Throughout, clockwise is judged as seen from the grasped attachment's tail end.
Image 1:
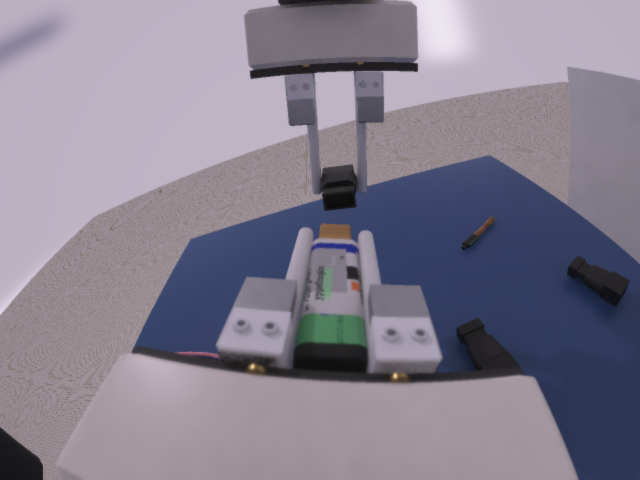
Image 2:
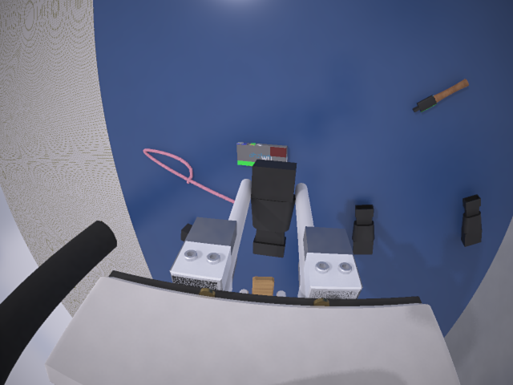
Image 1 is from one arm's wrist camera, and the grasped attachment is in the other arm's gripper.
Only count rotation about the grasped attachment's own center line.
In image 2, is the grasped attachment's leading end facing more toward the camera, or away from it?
away
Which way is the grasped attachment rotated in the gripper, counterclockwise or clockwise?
clockwise
